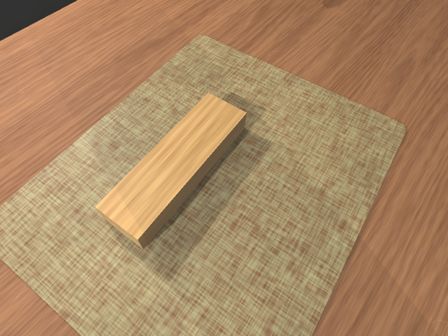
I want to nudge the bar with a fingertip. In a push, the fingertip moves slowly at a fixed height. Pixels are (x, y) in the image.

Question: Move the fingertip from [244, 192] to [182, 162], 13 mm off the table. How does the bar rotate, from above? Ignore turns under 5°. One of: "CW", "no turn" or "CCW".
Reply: no turn
